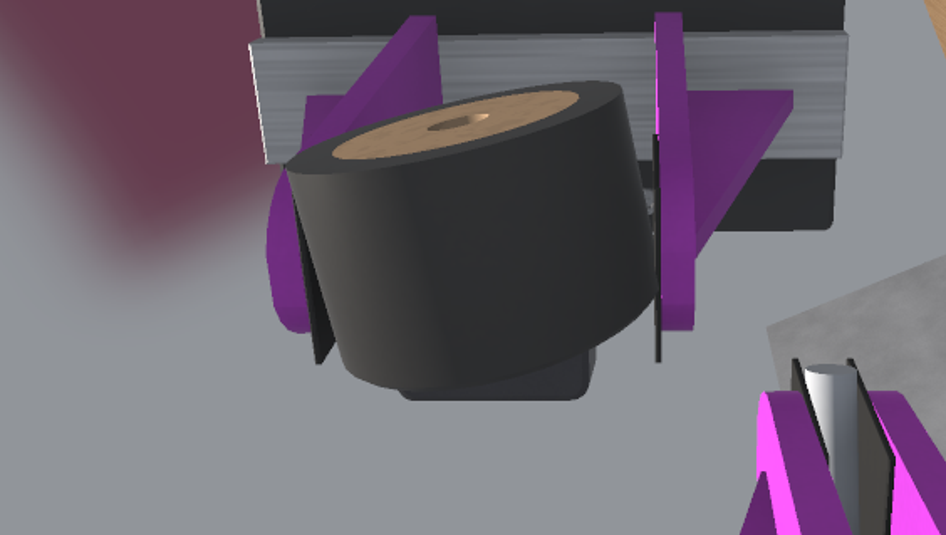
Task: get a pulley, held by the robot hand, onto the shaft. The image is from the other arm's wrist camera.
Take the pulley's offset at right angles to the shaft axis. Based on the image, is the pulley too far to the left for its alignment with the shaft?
Yes
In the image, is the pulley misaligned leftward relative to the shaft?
Yes
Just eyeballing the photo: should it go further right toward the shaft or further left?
It should go further right.
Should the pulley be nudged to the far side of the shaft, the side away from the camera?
No
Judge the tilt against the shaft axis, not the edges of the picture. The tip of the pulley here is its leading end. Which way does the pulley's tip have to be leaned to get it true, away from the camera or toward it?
Toward
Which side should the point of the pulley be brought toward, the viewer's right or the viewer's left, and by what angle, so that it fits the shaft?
The viewer's left, 10.5°
